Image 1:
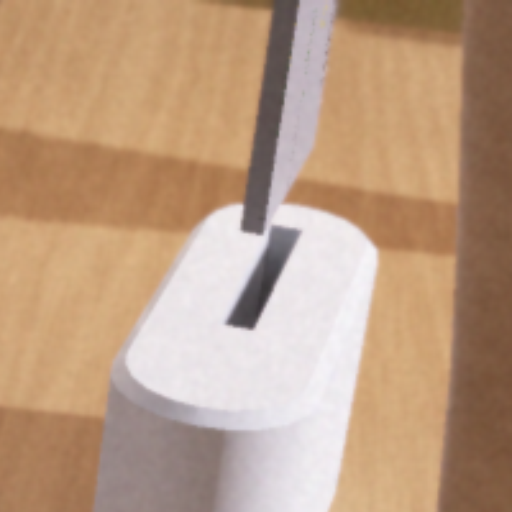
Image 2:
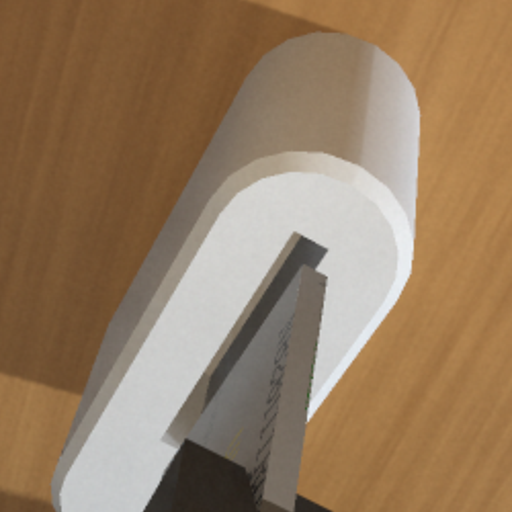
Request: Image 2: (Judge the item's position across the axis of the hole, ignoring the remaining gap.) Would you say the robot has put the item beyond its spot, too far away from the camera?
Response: No
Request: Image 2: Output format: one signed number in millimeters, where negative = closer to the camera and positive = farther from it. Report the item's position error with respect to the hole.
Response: -2
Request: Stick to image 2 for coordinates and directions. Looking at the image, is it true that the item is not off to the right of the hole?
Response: No
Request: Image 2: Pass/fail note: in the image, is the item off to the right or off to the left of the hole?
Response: Off to the right
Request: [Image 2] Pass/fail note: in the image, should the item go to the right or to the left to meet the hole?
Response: To the left
